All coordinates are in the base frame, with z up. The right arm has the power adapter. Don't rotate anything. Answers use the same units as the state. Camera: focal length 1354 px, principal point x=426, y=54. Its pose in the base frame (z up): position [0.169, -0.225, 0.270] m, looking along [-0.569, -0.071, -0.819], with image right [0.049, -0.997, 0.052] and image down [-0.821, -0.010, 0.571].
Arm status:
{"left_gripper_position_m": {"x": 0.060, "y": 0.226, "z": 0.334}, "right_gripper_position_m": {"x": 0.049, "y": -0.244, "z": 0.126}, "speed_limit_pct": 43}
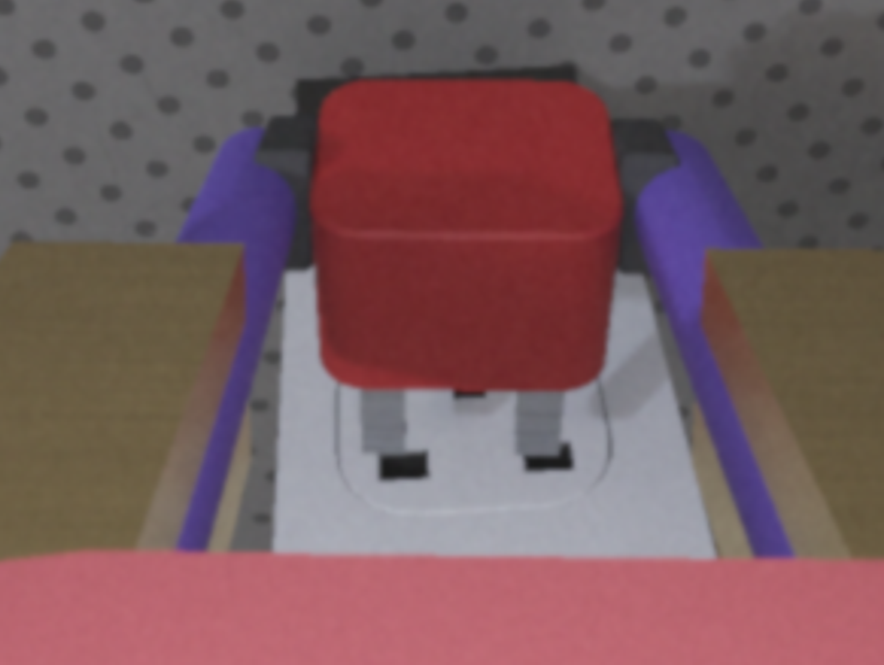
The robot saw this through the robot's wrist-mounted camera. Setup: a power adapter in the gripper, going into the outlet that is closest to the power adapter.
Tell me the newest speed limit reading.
43%
